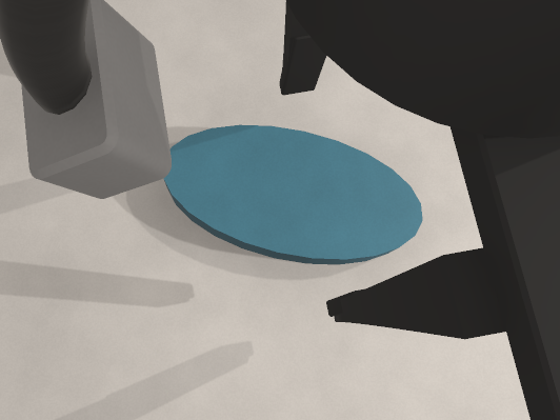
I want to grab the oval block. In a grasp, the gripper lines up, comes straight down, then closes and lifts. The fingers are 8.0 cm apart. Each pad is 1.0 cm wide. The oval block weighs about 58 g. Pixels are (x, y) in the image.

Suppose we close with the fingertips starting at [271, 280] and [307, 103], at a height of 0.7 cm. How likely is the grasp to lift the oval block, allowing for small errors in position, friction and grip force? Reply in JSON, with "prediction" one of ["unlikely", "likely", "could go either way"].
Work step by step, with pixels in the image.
Way in: clear.
The fingers overlap it by 0.7 cm from their tips.
Width at the pads: 5.2 cm
Once gripped, the pads press on it head-on.
Weight: about 58 g
Center of mass: [289, 195], 0.1 cm horizontally from the middle of where it's gripped
The pads can hold that.
Answer: {"prediction": "likely"}
